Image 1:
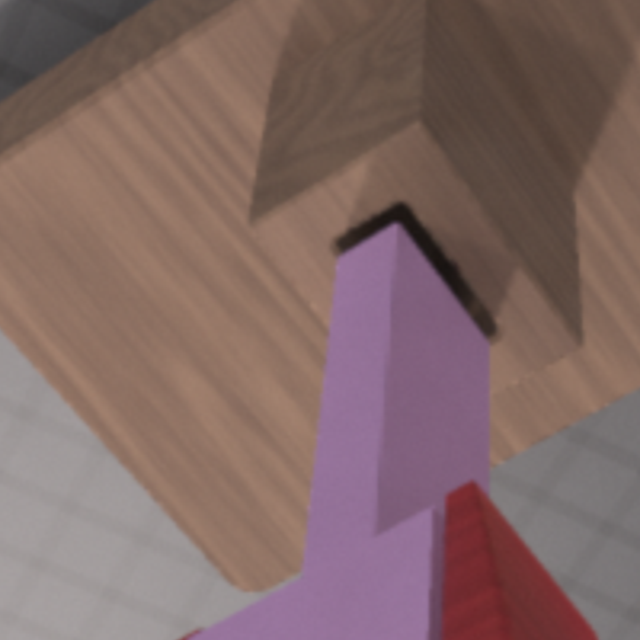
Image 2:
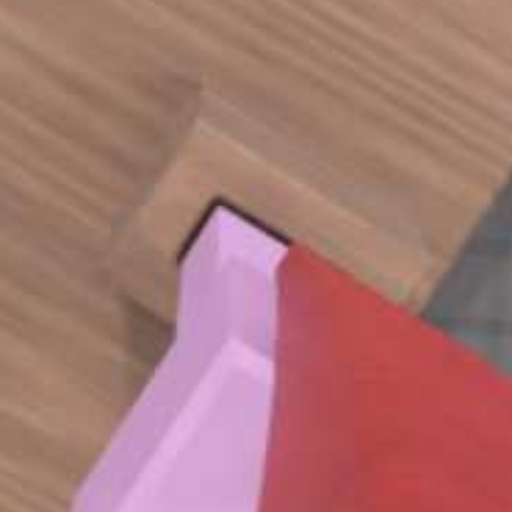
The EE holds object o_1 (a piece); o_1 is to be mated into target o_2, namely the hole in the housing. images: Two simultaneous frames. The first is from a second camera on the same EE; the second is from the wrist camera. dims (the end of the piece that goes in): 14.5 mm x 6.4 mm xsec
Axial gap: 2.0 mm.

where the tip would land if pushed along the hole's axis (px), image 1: [415, 291]
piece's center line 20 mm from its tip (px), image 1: [407, 427]
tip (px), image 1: [414, 303]
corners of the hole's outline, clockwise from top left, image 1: [332, 244], [403, 201], [502, 333], [432, 372]
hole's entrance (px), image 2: [264, 273]
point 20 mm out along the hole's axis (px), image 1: [412, 412]
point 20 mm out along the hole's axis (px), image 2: [266, 328]
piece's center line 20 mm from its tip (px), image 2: [269, 331]
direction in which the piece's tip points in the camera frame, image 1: [0.00, -0.61, 0.80]
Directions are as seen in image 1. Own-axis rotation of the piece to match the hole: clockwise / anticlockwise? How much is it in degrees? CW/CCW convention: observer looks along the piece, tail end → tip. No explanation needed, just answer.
0 degrees
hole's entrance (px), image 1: [418, 289]
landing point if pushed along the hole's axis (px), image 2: [266, 269]
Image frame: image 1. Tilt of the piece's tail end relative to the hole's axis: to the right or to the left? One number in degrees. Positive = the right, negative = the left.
0
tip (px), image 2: [266, 275]
